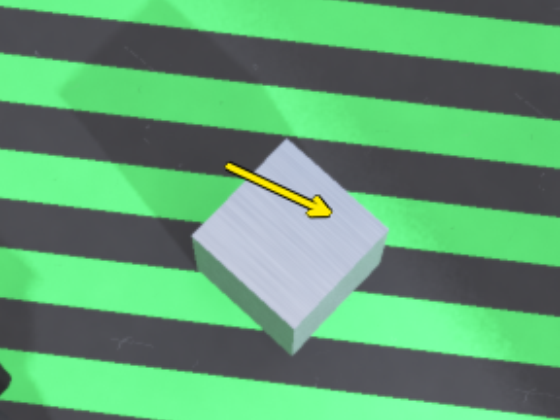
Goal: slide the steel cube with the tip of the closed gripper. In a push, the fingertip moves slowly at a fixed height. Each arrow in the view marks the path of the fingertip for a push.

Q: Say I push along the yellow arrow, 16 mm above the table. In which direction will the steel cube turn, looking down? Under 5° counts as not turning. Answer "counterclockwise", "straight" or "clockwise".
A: clockwise
